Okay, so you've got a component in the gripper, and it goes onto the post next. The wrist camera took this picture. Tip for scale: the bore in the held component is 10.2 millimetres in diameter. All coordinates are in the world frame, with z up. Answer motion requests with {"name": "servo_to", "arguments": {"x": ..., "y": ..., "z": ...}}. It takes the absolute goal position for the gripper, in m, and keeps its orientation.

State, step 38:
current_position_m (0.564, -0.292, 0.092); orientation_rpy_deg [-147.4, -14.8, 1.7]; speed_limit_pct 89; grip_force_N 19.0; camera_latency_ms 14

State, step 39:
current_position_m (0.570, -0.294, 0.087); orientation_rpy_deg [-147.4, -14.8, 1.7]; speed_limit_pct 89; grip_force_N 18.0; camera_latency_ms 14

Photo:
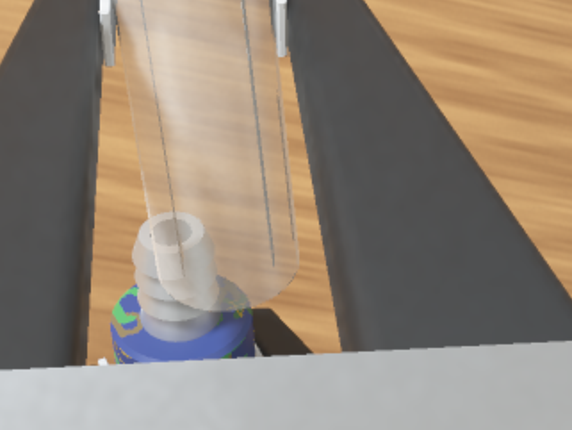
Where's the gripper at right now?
(0.570, -0.294, 0.087)
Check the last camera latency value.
14 ms
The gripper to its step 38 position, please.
{"name": "servo_to", "arguments": {"x": 0.564, "y": -0.292, "z": 0.092}}
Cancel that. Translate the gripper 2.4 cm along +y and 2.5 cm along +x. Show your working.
Now at (0.570, -0.294, 0.087)
Move by (0.025, 0.024, 0.000)
x: 0.570 + 0.025 = 0.595
y: -0.294 + 0.024 = -0.270
z: 0.087 + 0.000 = 0.087
Answer: {"name": "servo_to", "arguments": {"x": 0.595, "y": -0.270, "z": 0.087}}
